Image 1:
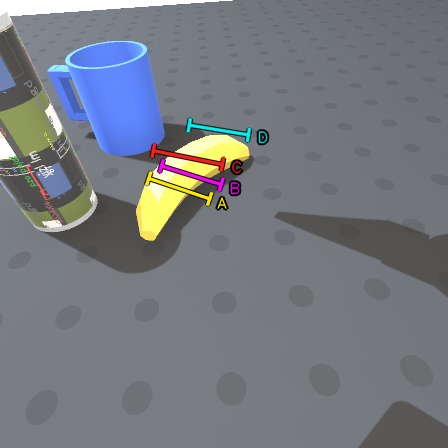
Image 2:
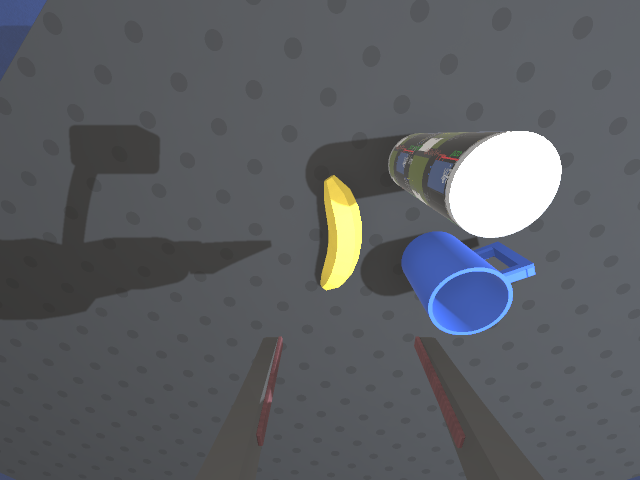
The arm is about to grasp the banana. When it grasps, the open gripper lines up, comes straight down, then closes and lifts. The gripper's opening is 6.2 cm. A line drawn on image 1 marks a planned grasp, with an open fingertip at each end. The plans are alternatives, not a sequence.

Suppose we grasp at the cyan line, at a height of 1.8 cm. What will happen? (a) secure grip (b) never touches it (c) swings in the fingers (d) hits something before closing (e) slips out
b

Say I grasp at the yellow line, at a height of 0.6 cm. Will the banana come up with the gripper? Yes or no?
Yes

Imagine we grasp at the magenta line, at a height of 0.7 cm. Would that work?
Yes.
